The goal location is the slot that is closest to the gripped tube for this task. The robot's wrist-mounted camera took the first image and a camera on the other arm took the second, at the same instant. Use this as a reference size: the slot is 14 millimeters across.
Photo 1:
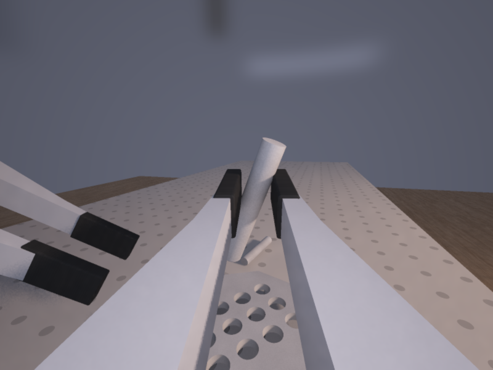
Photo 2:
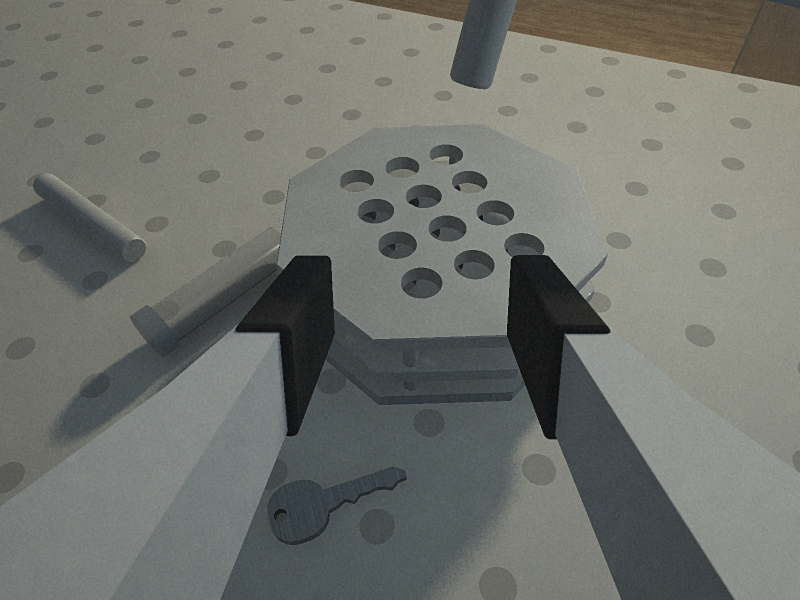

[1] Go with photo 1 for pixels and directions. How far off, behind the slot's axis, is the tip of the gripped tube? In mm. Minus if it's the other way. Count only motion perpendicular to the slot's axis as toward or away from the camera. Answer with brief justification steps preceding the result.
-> Photo 1: lower end at [231, 255], slot at [232, 326]
Photo 2: lower end at [469, 83], slot at [447, 228]
Let g be the gap along the axis, d the offset away from photo 1's camera, and s the offset to the right in photo 1
s ≈ 0.7 mm
In photo 1 it looks 37.2 mm out along the axis: 0.71 g + 0.7 d = 37.2
In photo 2 it looks 3.8 mm across the axis (right is positive): -1.0 d - 0.05 s = 3.8
Solving: g = 56.2 mm, d = -3.8 mm
Answer: -3.8

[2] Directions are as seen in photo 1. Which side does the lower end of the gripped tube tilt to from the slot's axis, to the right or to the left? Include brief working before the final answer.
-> Lower end at [231, 255]
50 mm back along its center line: [257, 185]
If it were straight, that would be at [228, 176]
The difference has a component of 27.6 px to the right
At about 1.79 px/mm, that's 27.6 / 1.79 = 15.4 mm
Its upper end leans asin(15.4 / 50) = 18° that way, so its lower end points to the left
Answer: left

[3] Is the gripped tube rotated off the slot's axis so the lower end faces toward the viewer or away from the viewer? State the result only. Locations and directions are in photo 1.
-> away

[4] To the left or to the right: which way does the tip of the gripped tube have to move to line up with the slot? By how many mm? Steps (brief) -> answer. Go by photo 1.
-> Lower end at [231, 255], slot at [232, 326]
Gap along the axis ≈ 56.1 mm
Pushed straight in, it lands at [233, 330]
Its miss has a component of 1.0 px to the right
Scale that way ≈ 1.46 px/mm
Offset = 1.0 / 1.46 = 0.7 mm
Answer: 0.7 mm left

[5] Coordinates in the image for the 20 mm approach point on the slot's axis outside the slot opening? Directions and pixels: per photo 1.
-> [231, 301]

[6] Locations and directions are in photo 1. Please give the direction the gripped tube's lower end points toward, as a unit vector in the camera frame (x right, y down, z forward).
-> [-0.31, 0.87, 0.39]

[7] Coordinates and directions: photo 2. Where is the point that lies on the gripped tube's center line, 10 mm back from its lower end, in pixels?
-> [479, 46]

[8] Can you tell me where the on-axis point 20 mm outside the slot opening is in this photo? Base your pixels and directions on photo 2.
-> [450, 184]

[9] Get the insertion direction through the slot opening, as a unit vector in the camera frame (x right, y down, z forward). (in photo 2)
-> [0.03, 0.64, 0.77]

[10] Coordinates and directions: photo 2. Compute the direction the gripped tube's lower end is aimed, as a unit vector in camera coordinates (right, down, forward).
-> [-0.21, 0.82, 0.52]

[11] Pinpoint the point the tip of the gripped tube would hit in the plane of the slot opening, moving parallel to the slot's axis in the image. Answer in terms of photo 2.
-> [458, 227]
